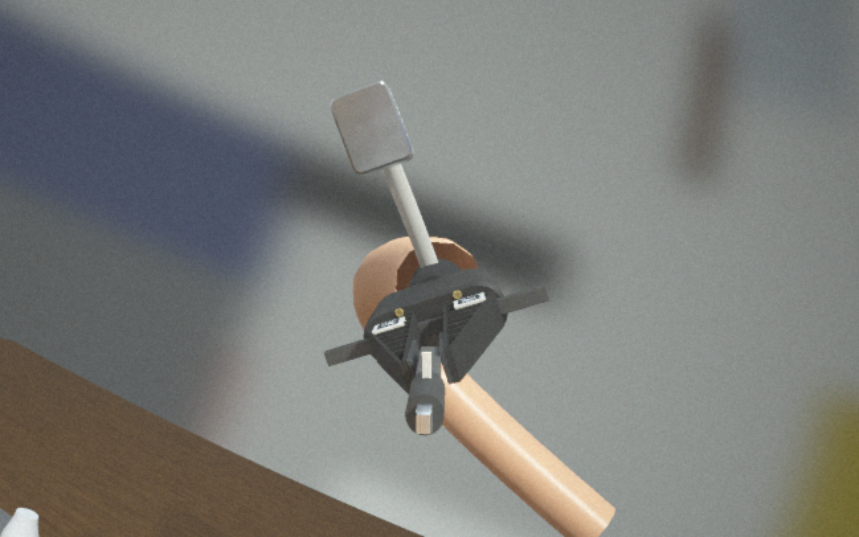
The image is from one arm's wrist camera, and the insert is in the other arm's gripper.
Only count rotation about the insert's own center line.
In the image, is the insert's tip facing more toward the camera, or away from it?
toward
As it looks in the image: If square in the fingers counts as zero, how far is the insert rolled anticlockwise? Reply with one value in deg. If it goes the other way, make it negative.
-17
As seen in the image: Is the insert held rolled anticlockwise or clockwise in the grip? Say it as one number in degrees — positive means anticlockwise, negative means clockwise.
-17
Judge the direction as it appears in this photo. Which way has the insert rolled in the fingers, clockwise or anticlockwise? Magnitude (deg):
clockwise, 17°
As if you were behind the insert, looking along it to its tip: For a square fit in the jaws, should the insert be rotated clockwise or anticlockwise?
clockwise
